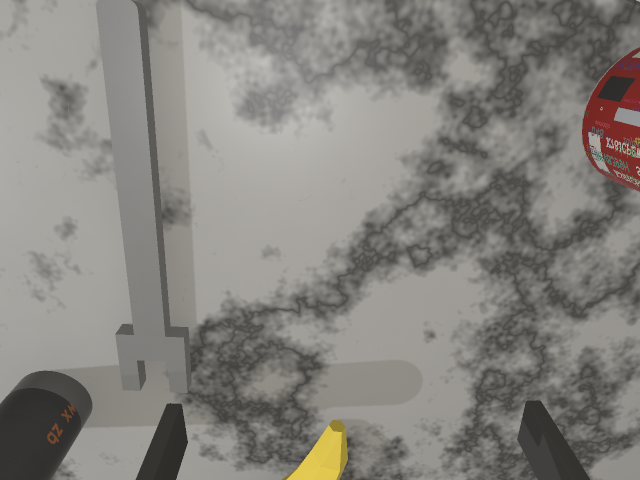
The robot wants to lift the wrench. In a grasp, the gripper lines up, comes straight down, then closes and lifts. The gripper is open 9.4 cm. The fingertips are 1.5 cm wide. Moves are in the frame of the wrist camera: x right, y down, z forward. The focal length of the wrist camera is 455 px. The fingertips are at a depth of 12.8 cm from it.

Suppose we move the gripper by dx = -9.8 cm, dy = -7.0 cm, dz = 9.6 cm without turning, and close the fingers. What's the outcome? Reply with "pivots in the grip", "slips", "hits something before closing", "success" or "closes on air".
success

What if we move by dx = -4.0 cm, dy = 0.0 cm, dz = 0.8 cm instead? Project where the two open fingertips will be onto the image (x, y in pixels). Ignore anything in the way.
[57, 411] and [373, 408]

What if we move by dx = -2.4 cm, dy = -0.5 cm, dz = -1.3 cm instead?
[75, 420] and [446, 416]

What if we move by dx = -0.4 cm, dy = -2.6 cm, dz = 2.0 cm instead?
[192, 318] and [481, 316]
